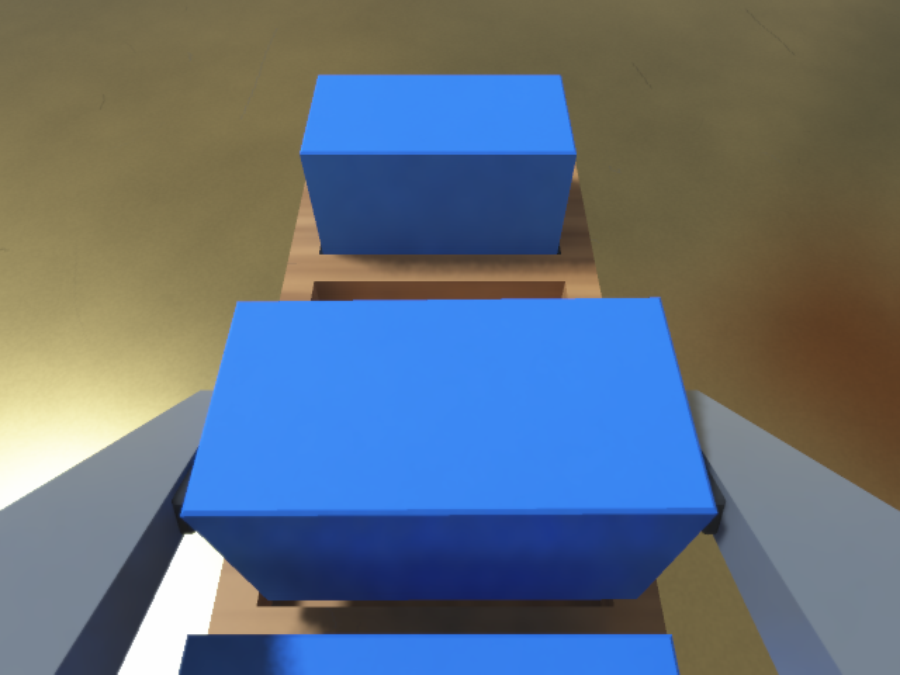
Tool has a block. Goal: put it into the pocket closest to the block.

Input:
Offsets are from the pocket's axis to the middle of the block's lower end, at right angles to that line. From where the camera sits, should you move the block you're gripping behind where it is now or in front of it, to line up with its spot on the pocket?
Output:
Behind

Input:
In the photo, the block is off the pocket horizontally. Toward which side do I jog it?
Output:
The left side

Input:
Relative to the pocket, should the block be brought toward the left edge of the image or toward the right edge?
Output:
It should be brought toward the left edge.

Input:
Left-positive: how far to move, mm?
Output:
2.2 mm
